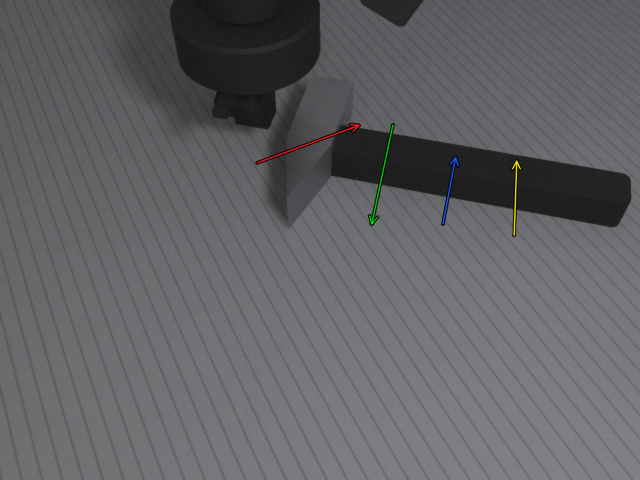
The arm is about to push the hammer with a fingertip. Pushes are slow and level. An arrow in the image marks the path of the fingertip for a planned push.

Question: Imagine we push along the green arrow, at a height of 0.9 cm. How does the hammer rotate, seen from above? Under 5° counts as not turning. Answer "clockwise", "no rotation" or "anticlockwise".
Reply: clockwise
